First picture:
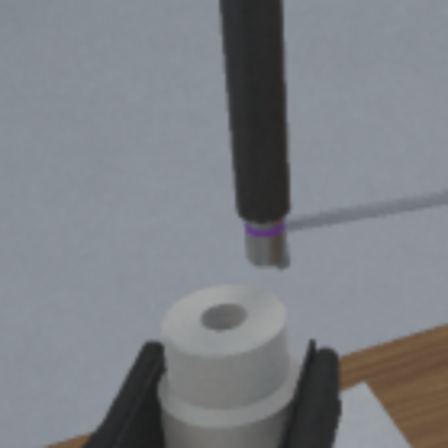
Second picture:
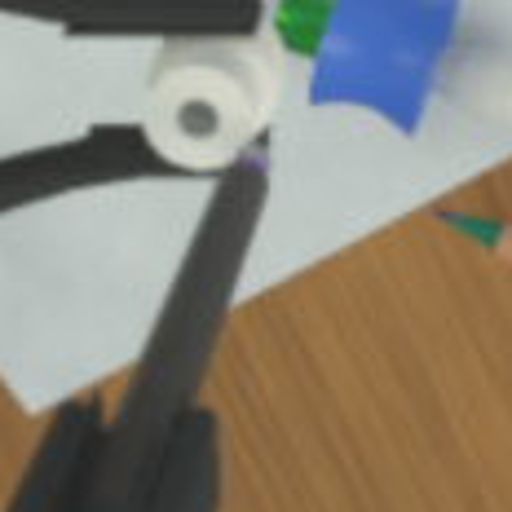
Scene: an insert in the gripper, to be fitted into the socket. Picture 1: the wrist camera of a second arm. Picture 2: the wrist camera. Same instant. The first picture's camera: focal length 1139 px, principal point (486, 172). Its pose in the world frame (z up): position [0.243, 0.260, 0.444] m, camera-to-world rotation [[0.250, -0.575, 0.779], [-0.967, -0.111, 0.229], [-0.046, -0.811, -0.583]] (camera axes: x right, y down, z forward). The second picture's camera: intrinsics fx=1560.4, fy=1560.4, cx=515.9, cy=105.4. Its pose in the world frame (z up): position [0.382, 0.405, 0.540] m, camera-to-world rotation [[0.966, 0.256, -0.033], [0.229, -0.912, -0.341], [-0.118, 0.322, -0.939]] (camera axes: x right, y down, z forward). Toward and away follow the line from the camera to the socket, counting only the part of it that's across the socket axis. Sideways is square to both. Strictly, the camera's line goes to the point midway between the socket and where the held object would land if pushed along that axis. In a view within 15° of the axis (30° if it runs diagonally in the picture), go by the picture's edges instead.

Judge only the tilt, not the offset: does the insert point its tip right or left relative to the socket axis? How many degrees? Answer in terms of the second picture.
right, 1 degree
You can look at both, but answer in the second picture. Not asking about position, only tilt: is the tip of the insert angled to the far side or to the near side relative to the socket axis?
near side
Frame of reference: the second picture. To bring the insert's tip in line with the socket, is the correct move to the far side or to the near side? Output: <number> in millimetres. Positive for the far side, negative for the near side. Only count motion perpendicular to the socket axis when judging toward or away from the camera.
-0.7
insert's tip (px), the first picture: (266, 257)
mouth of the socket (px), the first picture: (223, 316)
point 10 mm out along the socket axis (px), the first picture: (216, 248)
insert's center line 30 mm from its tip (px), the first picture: (253, 43)
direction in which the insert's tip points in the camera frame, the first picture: [-0.05, 0.86, 0.50]
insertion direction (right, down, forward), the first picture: [-0.02, 0.88, 0.47]
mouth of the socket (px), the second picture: (198, 119)
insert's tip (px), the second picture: (253, 158)
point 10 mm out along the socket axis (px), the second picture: (184, 149)
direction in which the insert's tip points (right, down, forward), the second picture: [0.02, -0.41, 0.91]
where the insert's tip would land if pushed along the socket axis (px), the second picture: (257, 146)
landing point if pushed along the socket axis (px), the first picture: (268, 282)
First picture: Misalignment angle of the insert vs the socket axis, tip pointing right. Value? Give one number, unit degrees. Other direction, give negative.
-1
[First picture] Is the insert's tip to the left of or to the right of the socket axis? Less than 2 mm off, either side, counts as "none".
right
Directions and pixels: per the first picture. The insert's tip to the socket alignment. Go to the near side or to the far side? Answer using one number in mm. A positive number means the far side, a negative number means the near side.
-6.4
